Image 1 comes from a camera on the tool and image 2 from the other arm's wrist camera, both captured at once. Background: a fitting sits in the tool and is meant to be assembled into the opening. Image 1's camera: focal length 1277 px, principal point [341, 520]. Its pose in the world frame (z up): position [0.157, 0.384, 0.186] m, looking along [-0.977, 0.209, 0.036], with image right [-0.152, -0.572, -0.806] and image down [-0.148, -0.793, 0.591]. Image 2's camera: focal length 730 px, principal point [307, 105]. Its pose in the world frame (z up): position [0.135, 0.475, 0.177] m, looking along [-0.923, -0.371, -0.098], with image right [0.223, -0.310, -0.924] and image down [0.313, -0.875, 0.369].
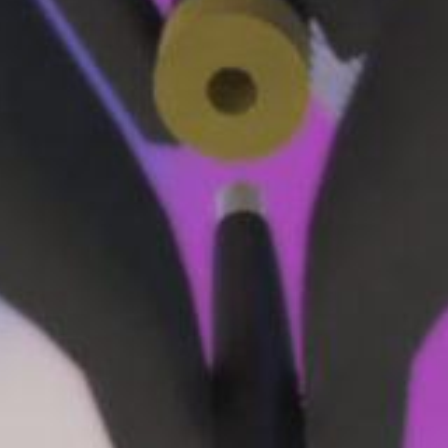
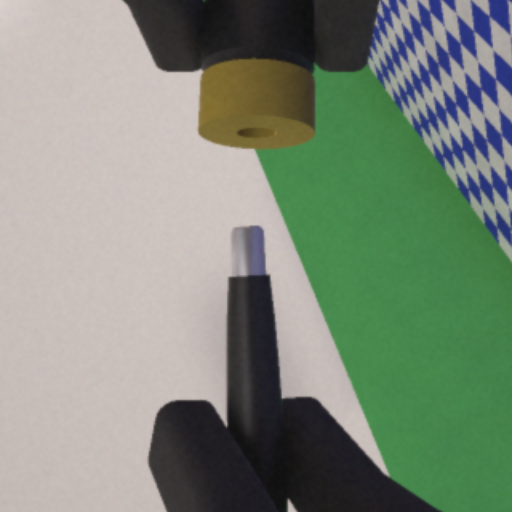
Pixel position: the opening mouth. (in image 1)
[232, 91]

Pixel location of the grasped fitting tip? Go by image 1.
[239, 197]

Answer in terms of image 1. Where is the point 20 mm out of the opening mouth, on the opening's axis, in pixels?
[217, 211]

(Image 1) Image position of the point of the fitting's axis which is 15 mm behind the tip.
[249, 307]

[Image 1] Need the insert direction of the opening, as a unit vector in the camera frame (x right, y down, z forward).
[-0.01, -0.70, 0.72]

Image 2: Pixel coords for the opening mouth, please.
[256, 133]

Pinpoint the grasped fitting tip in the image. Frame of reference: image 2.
[247, 227]

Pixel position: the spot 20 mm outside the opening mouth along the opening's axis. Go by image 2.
[252, 310]

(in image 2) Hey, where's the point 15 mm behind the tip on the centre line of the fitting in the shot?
[252, 360]

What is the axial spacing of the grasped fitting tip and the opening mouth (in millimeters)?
10.3 mm

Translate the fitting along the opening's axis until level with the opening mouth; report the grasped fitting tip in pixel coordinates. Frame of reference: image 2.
[249, 143]

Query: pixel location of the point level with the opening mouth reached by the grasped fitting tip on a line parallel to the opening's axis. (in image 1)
[245, 138]

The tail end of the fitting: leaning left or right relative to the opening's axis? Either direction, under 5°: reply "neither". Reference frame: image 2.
neither

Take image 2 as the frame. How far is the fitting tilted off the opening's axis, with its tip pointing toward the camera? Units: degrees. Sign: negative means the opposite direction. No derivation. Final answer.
5

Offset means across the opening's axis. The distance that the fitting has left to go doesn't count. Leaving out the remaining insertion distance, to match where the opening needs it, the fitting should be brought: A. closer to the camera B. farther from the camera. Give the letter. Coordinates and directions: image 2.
A

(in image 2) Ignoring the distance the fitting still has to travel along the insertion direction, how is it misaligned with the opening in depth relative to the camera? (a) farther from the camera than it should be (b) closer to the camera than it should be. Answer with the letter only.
a

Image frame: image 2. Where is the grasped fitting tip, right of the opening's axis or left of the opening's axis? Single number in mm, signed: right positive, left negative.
-0.8

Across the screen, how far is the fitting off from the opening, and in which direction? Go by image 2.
0.8 mm to the left

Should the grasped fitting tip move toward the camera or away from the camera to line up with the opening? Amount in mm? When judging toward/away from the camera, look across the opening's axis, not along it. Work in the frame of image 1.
toward, 4.2 mm
